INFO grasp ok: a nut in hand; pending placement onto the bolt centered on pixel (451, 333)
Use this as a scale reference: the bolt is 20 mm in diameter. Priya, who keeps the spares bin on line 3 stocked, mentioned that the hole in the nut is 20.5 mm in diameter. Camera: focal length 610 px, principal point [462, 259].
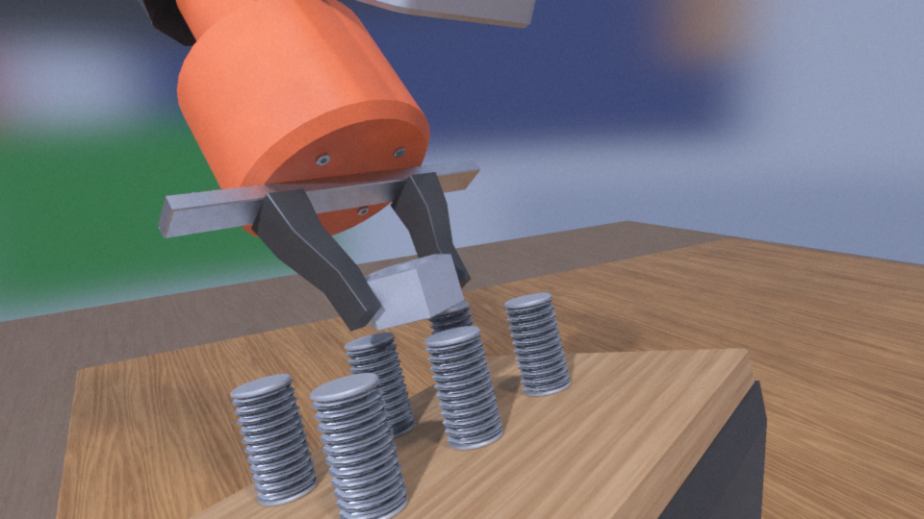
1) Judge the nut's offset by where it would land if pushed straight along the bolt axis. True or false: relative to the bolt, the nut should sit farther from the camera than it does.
False
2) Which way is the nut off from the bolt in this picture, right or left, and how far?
Left, 10.6 mm
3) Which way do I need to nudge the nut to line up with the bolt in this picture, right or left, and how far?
Right, 10.6 mm
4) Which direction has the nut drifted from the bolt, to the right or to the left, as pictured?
It has drifted to the left.
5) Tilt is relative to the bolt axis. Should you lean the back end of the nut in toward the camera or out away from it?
away
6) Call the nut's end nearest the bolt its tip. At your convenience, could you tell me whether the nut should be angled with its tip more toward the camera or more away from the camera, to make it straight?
Toward
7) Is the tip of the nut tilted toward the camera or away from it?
away
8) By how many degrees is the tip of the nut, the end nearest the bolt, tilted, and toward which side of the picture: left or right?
3° to the right
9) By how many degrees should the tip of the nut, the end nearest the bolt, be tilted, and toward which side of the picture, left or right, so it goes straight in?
3° to the left
